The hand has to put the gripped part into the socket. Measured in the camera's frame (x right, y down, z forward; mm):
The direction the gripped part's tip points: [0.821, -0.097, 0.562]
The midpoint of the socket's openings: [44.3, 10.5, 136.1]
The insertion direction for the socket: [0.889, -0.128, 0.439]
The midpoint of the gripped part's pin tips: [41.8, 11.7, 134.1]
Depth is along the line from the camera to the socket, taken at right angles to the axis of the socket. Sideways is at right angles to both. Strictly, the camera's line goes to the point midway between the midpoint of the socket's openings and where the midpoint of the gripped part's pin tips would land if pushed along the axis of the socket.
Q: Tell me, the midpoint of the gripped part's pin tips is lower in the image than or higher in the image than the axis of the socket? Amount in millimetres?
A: lower, 0.9 mm

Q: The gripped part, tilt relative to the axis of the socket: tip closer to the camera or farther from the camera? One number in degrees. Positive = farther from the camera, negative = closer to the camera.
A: +8

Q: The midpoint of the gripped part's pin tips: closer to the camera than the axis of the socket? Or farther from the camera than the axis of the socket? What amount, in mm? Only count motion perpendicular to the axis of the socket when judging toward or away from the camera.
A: closer, 0.5 mm
